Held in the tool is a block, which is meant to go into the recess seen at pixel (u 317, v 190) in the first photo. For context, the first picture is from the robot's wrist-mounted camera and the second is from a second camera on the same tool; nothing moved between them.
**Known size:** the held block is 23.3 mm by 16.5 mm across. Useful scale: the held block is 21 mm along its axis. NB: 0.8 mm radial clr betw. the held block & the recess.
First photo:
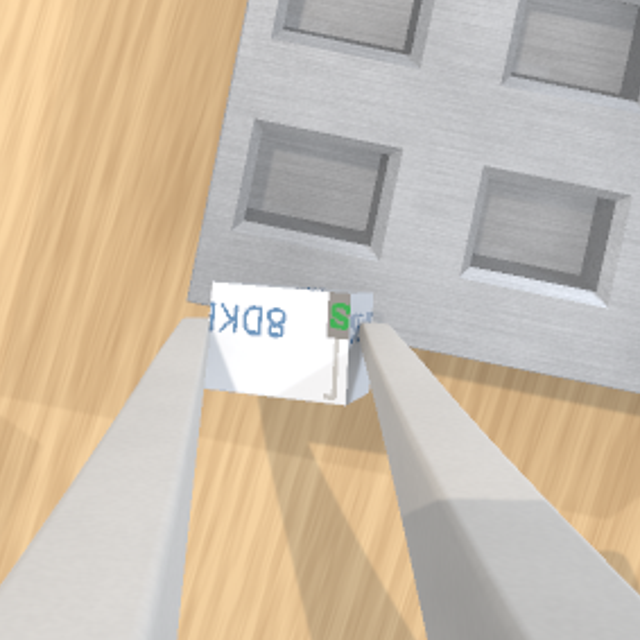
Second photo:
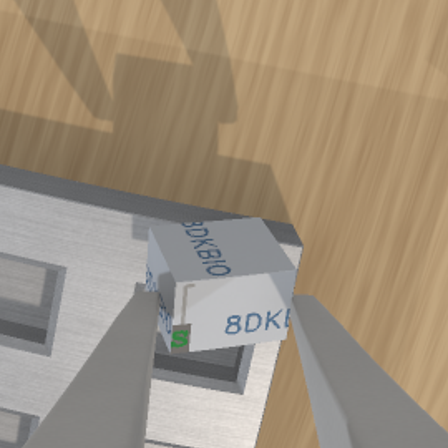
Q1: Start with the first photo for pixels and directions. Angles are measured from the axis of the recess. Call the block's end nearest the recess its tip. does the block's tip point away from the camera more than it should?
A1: yes

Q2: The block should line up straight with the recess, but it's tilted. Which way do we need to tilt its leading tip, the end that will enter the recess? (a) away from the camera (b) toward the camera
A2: b

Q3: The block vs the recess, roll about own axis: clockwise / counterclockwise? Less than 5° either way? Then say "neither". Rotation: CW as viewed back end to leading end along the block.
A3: counterclockwise

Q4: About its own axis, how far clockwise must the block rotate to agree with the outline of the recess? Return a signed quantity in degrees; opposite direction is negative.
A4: 9.9

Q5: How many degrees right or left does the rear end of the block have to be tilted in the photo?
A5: 12.8° right.

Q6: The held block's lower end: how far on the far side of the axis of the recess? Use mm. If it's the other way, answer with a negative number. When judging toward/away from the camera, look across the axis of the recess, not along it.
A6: 22.3

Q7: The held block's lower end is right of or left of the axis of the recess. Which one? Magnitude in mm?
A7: left, 6.0 mm

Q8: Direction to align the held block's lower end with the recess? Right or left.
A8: right
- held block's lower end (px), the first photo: (306, 335)
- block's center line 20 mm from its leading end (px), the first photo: (277, 341)
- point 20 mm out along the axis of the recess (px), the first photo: (323, 219)
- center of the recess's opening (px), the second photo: (190, 340)
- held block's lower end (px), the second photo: (202, 255)
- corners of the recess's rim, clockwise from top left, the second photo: (143, 292), (253, 312), (236, 385), (128, 365)
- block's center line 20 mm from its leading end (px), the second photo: (232, 311)
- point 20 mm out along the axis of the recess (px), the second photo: (190, 372)
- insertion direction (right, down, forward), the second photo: [-0.01, 0.04, 1.00]
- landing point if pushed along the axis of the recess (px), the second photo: (201, 241)
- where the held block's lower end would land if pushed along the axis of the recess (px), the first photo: (303, 309)

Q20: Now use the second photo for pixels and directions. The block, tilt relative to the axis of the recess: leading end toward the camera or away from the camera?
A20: toward

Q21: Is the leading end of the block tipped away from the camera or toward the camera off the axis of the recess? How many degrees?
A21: toward, 19.2°
